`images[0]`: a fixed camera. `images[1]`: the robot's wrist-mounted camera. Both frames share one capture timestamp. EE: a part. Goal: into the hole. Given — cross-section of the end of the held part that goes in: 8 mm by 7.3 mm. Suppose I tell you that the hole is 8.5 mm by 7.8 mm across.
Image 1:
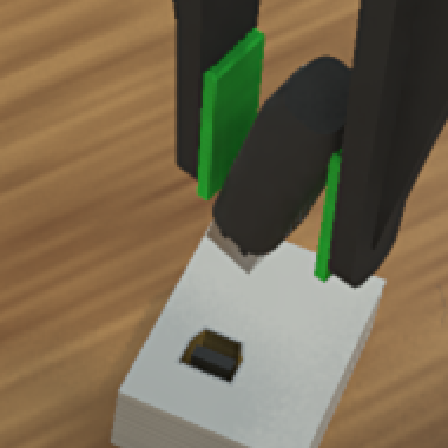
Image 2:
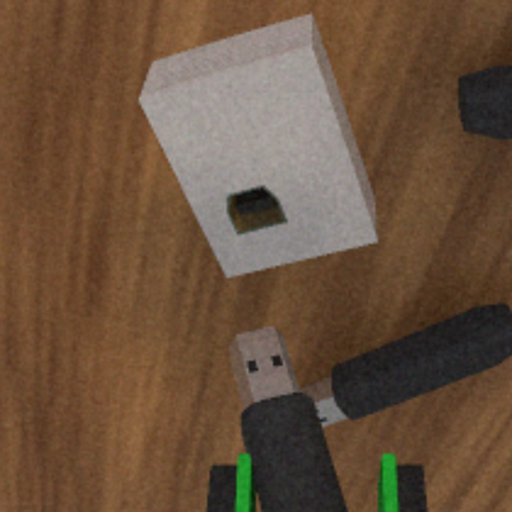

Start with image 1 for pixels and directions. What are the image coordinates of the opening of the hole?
(214, 354)
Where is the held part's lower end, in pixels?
(243, 238)
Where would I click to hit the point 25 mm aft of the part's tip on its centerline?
(278, 177)
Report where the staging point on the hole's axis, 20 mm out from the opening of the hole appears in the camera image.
(231, 270)
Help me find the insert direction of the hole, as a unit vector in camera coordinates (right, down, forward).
[-0.03, 0.69, 0.72]
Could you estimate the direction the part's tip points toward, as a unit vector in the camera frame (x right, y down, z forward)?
[-0.04, 0.38, 0.93]
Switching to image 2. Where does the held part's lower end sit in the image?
(255, 342)
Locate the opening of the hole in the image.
(254, 209)
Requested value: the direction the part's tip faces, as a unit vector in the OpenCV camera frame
[-0.27, -0.84, 0.47]
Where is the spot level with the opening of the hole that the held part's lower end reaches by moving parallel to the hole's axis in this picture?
(265, 216)
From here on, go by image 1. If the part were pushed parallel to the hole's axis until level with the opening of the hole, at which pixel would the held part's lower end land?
(217, 367)
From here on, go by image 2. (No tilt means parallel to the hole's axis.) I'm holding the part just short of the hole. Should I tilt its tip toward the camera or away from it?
Away from the camera.
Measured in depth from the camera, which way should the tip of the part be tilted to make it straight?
Away from the camera
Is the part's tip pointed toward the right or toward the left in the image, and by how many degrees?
Toward the left, 17°
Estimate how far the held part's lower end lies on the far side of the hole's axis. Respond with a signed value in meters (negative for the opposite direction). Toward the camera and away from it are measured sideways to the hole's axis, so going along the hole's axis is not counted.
0.0014
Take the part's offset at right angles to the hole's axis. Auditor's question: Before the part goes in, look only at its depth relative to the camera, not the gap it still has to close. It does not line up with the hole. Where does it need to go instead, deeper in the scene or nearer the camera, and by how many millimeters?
Nearer the camera, 1.4 mm
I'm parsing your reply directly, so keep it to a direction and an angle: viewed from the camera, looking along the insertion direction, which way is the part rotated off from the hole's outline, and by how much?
clockwise 17°
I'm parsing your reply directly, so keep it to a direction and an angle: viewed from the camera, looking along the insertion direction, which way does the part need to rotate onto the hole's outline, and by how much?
counterclockwise 17°
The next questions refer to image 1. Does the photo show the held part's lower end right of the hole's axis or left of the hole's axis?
right
